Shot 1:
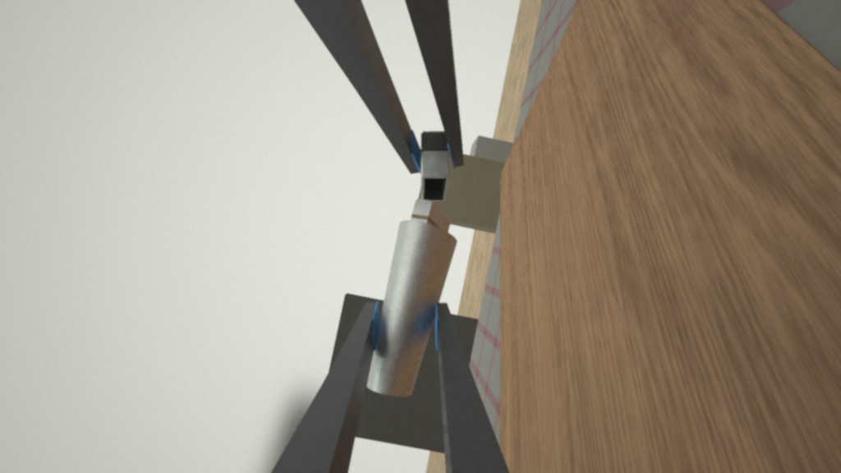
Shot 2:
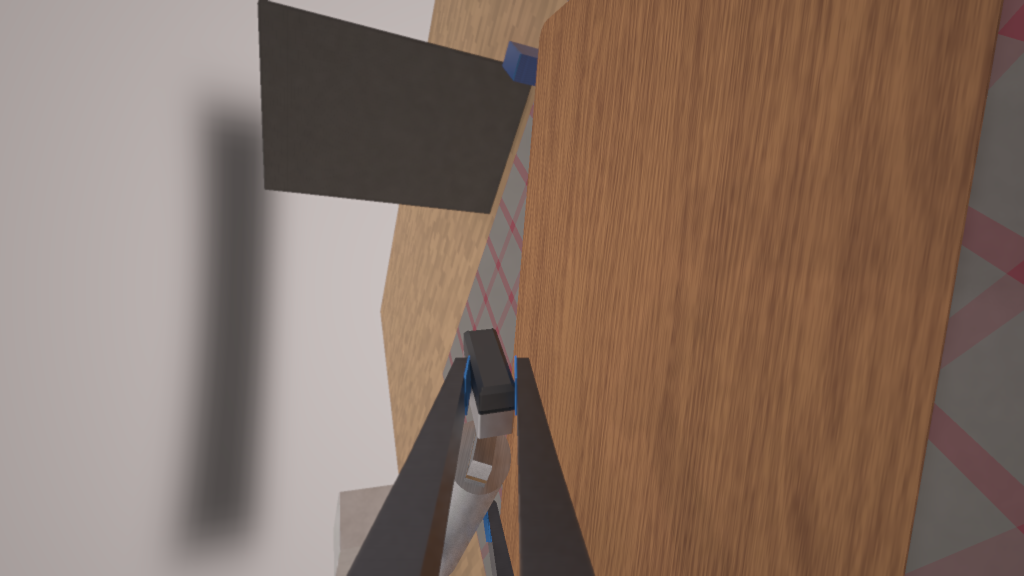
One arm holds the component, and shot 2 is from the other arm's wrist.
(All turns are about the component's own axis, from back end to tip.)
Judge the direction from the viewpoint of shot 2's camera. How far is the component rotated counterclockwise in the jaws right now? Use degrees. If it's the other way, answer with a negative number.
-20
